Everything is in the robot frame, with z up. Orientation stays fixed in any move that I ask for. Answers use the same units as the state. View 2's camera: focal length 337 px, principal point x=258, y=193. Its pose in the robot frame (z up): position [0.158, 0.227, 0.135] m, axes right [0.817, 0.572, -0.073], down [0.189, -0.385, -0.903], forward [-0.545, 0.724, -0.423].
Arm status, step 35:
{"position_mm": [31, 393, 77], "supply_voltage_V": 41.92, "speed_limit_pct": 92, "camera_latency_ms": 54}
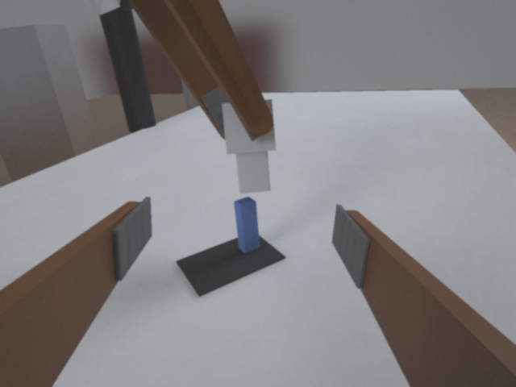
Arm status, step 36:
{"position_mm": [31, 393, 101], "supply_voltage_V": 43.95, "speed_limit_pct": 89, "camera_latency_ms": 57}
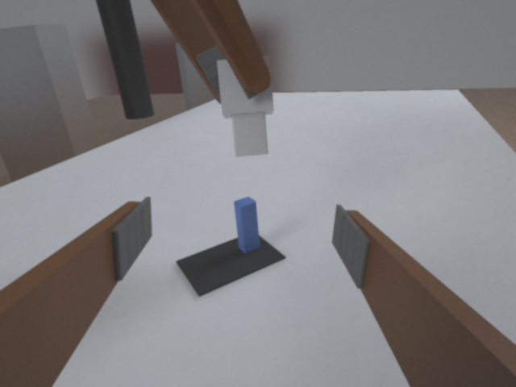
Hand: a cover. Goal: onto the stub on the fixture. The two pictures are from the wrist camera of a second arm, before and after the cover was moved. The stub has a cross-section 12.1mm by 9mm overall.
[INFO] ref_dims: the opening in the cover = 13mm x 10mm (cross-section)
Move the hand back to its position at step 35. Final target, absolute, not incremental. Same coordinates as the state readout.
[31, 393, 77]
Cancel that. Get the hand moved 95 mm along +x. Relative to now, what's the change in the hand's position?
[95, 0, 0]
